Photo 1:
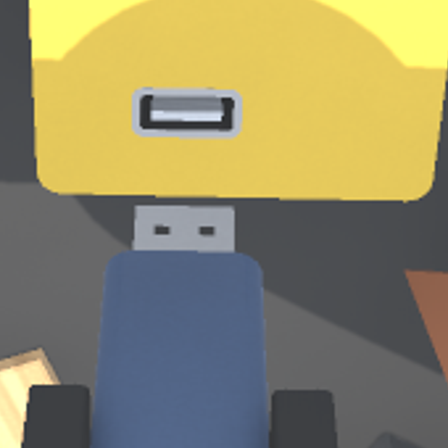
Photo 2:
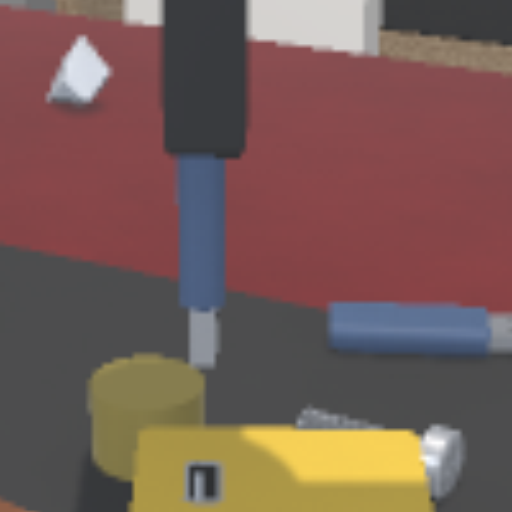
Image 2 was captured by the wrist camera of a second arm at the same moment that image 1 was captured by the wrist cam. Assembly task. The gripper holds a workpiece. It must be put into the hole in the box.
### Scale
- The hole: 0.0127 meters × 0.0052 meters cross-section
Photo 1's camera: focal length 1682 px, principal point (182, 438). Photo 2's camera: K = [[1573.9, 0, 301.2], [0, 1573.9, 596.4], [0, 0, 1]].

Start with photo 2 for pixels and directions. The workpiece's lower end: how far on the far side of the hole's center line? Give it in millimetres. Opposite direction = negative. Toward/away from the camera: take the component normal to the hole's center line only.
0.0
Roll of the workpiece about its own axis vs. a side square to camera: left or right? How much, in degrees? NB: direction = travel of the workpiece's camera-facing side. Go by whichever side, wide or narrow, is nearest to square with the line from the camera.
Unclear from this view: probably between 16° left and 20° right. A closer look or another angle would help.
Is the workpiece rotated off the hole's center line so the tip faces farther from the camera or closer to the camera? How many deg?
0°
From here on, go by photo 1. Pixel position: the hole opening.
(186, 113)
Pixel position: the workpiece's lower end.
(184, 220)
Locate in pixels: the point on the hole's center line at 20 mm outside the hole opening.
(185, 191)
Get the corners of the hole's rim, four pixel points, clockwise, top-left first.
(140, 95), (234, 97), (232, 131), (140, 129)
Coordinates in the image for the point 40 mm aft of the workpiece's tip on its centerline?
(180, 428)
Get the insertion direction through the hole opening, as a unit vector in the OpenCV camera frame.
[0.01, -0.64, 0.77]
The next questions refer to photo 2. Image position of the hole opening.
(203, 481)
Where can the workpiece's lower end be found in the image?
(203, 352)
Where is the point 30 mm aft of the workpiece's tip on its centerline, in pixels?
(202, 190)
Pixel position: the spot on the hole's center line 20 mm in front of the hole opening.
(203, 387)
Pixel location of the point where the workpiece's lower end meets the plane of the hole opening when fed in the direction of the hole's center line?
(204, 481)
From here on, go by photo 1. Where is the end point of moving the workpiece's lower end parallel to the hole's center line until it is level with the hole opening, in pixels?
(186, 112)
